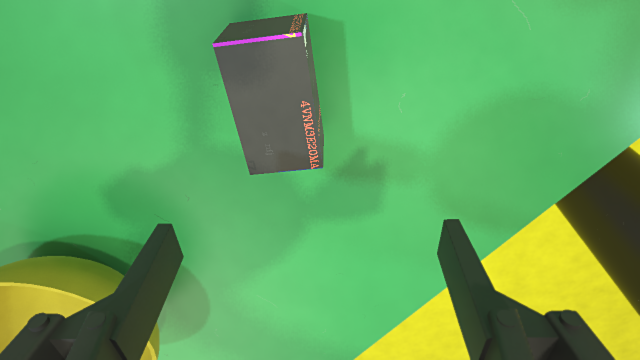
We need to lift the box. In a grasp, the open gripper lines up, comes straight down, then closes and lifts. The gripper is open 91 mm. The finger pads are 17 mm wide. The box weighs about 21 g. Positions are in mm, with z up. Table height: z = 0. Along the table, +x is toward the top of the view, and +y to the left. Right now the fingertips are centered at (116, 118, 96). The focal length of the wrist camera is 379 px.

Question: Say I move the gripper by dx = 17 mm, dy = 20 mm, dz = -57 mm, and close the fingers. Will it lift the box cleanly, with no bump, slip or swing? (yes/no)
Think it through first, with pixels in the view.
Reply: Open fingertips: (167, 122) and (371, 116)
Their height above the table: 39 mm
Way in: clear.
Between the pads: nothing. They close 6 mm short of it.
Answer: no

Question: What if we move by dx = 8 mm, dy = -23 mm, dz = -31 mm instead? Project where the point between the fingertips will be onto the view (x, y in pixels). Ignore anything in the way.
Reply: (368, 171)

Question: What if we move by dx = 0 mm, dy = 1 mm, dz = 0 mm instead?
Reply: (304, 239)

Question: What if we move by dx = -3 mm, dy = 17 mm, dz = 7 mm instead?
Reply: (254, 260)

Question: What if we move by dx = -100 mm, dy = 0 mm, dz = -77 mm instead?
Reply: (315, 265)

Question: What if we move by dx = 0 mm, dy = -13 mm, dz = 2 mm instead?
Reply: (343, 244)

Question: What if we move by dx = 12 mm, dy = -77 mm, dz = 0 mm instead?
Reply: (542, 216)
